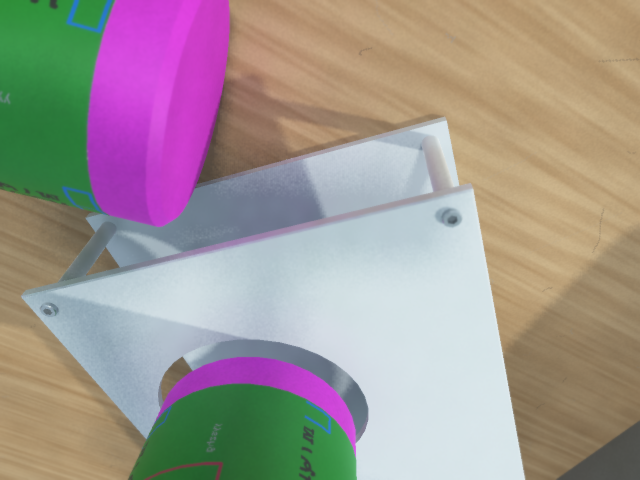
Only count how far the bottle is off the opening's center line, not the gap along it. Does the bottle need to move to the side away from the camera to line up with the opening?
Yes
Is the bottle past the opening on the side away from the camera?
No
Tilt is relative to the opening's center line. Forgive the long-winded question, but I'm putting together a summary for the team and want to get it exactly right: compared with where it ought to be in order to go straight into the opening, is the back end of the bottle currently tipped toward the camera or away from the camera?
Toward
